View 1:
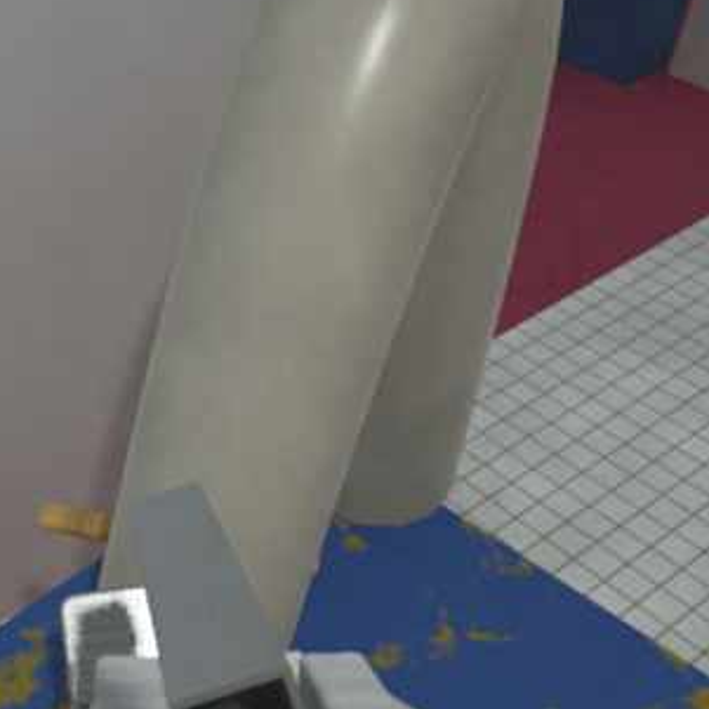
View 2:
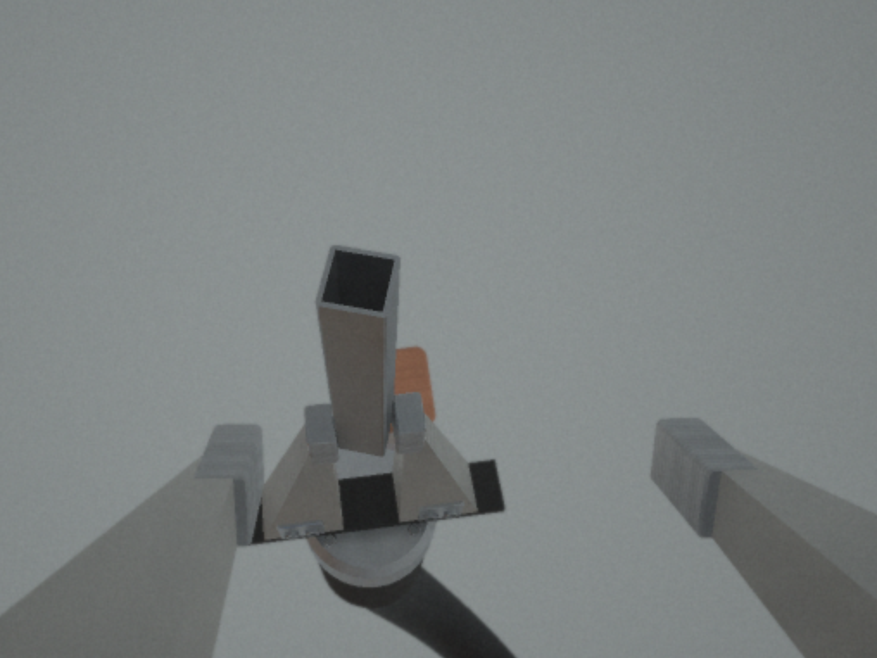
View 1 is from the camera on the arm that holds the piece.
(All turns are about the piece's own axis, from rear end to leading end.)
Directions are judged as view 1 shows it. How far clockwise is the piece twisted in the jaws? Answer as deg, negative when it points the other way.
-19
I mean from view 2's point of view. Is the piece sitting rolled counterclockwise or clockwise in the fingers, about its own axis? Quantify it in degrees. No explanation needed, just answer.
19° clockwise
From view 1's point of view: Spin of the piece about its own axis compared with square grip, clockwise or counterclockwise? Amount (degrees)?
19° counterclockwise
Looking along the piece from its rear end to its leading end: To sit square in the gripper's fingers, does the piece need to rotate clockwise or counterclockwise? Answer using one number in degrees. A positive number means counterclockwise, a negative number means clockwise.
-19
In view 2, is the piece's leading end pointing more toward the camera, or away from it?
toward
